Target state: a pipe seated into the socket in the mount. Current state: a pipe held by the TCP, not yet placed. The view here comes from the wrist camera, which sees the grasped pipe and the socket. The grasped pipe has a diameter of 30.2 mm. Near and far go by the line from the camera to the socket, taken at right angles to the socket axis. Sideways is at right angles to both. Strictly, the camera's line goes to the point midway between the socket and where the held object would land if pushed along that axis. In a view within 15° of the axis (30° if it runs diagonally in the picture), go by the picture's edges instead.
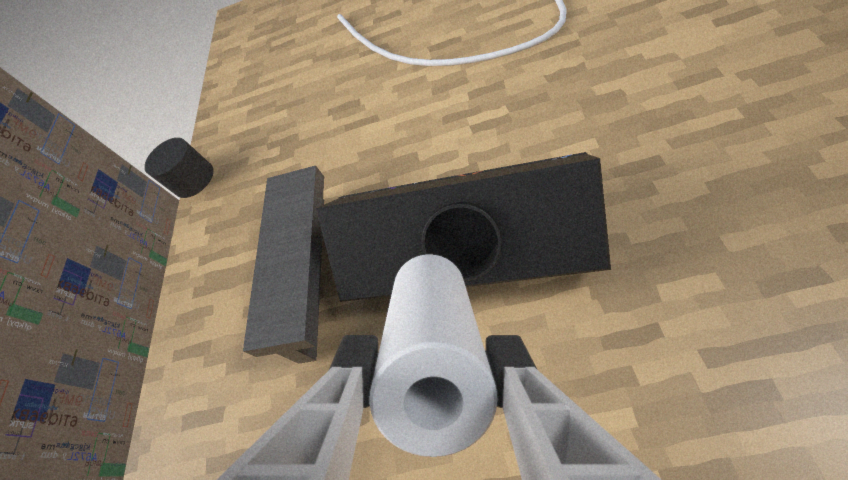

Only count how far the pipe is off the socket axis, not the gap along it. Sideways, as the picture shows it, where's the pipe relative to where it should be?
Too far left
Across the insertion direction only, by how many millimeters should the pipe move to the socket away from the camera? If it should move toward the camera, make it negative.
-16.2 mm
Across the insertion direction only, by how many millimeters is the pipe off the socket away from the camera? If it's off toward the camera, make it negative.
+16.2 mm
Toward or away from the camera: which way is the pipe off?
Away from the camera
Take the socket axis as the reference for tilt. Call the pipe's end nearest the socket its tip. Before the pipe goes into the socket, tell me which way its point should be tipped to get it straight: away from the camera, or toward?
Toward
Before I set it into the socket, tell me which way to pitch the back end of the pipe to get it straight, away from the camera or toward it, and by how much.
Away from the camera by 7°
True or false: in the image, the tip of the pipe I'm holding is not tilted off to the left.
False
